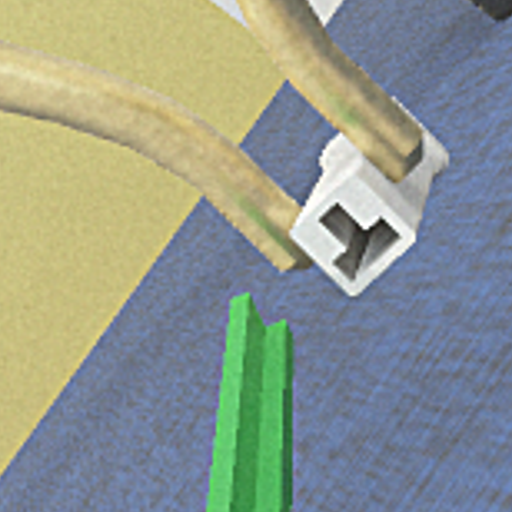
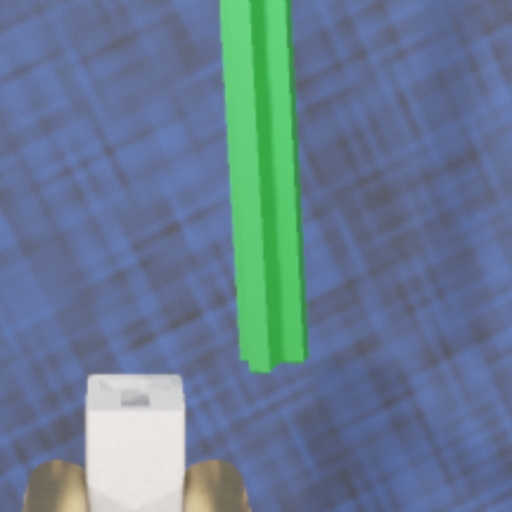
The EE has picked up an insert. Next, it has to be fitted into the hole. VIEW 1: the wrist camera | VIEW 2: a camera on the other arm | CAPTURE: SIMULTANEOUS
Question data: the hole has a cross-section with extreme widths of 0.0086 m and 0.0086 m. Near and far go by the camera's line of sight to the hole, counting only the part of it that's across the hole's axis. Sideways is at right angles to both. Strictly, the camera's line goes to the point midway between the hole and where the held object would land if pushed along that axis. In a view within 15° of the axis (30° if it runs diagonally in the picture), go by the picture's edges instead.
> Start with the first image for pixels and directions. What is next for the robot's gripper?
Tilt the insert's rear end 8° left, pivoting on its tip. Turn it 22° counterclockwise, as seen from its rear end. Shift the insert 0.63 cm right and 1.41 cm closer to the camera. Then push it straight in.
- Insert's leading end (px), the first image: (252, 321)
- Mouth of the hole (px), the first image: (352, 235)
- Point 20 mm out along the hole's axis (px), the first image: (333, 281)
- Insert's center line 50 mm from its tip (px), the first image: (238, 503)
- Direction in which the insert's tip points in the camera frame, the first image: [0.05, -0.29, 0.96]
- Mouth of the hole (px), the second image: (135, 392)
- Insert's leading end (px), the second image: (269, 365)
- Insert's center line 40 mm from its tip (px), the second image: (249, 14)
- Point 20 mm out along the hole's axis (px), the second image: (134, 226)
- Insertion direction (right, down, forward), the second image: [0.01, 0.97, 0.25]
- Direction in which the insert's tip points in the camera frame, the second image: [0.07, 0.99, 0.13]
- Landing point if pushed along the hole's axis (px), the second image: (268, 395)
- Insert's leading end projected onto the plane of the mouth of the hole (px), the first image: (257, 312)
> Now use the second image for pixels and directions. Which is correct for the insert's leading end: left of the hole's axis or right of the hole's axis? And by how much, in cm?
Right, 1.55 cm
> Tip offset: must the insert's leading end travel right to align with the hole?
No
